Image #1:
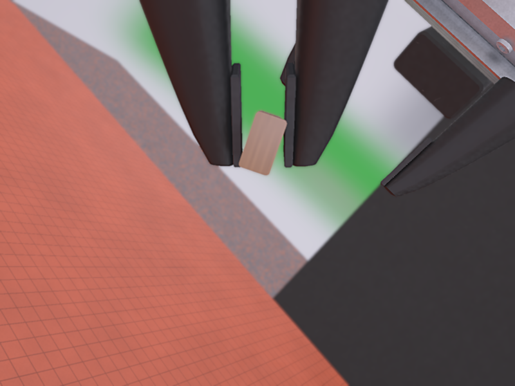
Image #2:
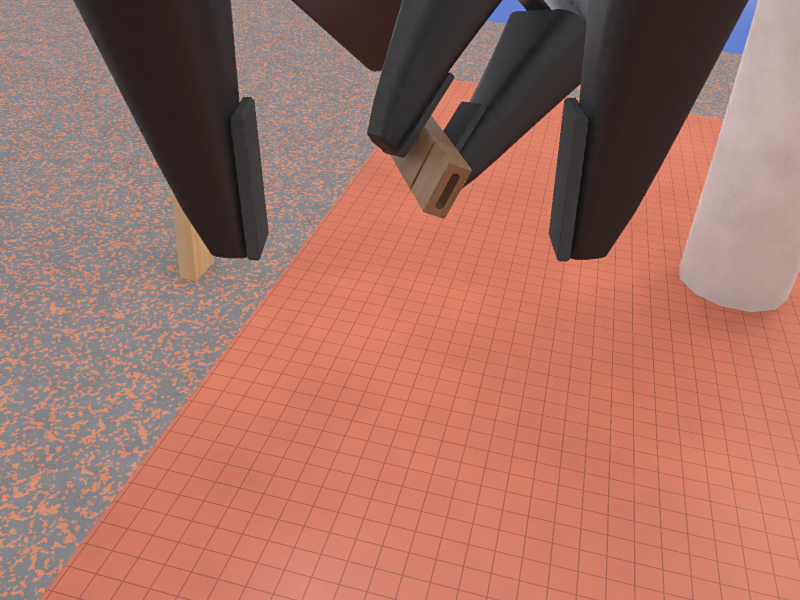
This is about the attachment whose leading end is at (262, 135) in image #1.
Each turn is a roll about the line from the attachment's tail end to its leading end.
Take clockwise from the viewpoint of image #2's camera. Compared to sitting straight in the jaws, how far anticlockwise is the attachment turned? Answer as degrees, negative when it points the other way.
19
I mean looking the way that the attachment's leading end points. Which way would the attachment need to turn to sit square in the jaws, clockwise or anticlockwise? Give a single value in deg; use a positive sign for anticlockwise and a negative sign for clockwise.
19
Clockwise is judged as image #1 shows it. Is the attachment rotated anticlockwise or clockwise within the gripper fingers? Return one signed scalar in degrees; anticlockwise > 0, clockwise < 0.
-19
